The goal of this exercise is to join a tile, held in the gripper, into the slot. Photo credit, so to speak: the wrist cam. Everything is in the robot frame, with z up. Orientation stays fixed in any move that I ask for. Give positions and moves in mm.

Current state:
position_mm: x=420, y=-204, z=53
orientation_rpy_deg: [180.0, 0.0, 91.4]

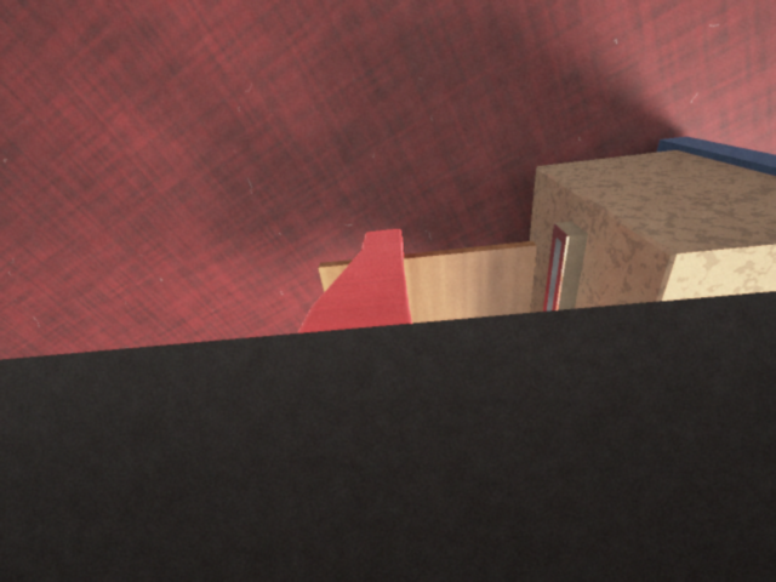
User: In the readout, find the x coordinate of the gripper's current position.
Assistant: 420 mm
